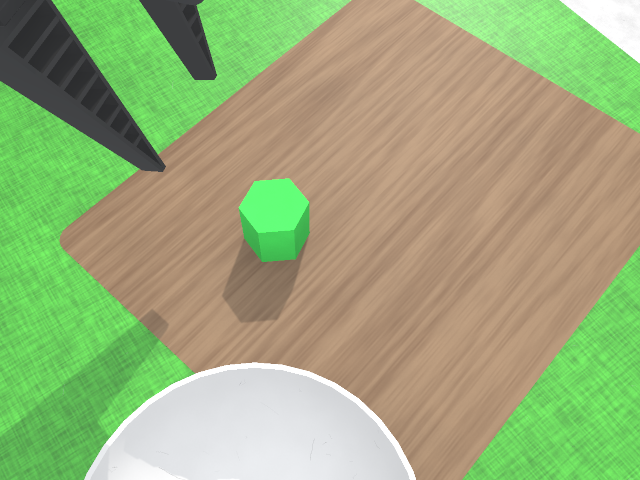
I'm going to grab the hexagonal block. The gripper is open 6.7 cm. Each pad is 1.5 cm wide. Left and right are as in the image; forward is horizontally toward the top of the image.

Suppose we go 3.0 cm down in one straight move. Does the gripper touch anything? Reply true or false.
false
